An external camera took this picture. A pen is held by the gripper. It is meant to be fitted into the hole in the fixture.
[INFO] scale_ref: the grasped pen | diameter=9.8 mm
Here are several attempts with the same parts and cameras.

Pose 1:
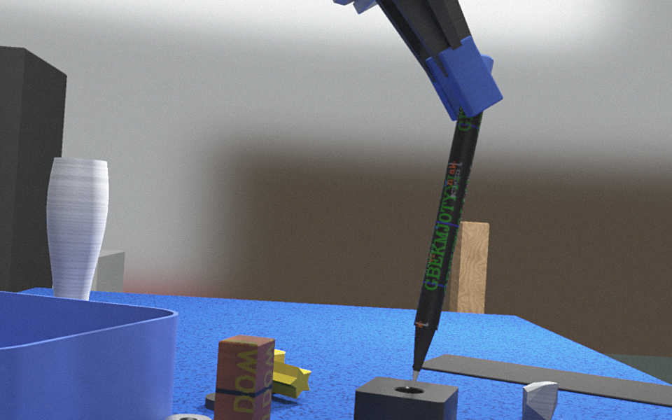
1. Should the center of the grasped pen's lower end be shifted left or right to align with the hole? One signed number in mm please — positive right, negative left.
-1.5

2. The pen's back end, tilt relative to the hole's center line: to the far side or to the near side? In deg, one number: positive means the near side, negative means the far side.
-5

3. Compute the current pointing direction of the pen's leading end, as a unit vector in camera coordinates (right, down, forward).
[-0.22, 0.97, -0.07]

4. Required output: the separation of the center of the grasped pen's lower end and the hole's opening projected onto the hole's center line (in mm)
1.3 mm

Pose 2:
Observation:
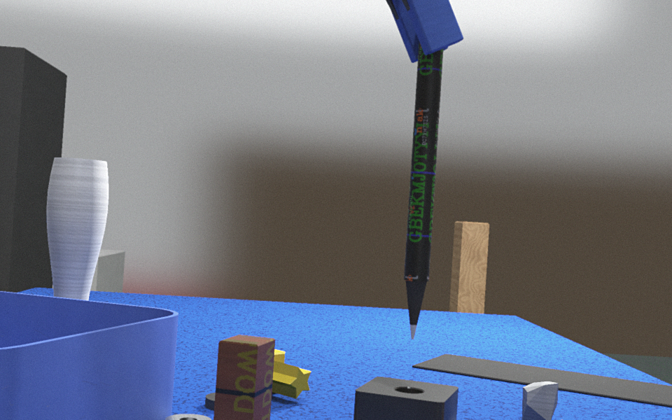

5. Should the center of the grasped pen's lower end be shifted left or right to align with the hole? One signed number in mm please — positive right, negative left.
0.0

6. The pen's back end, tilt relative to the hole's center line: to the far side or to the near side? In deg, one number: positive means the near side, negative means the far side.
0

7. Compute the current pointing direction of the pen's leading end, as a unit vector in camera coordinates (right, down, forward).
[-0.06, 1.00, -0.01]

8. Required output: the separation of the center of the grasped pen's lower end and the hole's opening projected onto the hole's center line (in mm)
20.0 mm

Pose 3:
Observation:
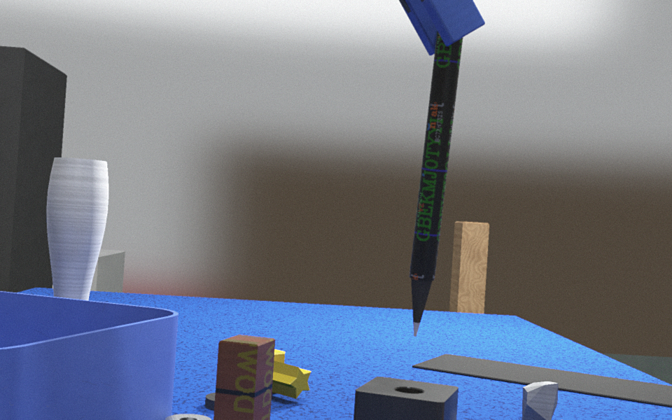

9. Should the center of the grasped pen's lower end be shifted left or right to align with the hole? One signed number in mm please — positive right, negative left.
-0.9

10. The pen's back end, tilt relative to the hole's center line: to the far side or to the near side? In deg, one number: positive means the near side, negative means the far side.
7

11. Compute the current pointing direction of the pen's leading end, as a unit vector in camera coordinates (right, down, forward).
[-0.10, 0.99, 0.12]

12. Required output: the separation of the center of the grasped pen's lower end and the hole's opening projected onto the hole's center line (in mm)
21.6 mm

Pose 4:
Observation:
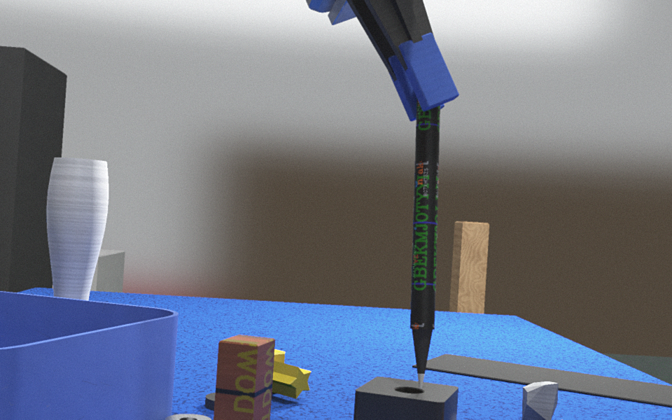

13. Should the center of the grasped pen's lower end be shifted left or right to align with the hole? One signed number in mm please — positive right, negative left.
-4.4

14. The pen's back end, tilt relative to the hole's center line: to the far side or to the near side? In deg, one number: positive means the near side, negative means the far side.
-8

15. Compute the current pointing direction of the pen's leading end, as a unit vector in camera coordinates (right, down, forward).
[-0.04, 0.99, -0.15]

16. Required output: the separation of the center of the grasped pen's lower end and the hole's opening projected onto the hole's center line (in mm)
0.7 mm

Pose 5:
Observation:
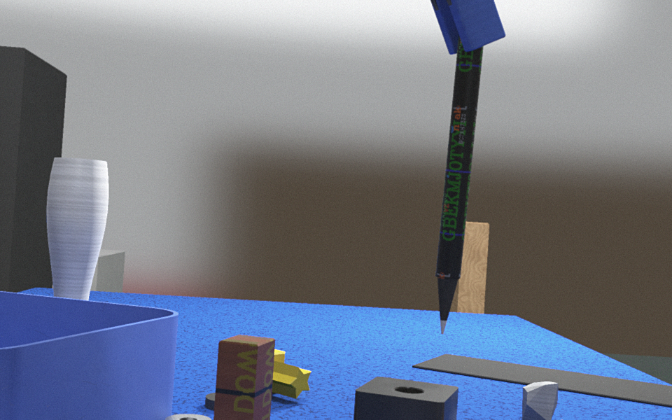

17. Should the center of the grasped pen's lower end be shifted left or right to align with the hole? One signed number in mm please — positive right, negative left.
-11.6

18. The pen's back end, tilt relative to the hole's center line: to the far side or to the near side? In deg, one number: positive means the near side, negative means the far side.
7

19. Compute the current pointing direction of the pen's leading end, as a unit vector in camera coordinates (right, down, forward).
[-0.08, 0.99, 0.11]

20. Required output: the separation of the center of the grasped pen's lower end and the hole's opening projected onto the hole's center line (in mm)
22.2 mm
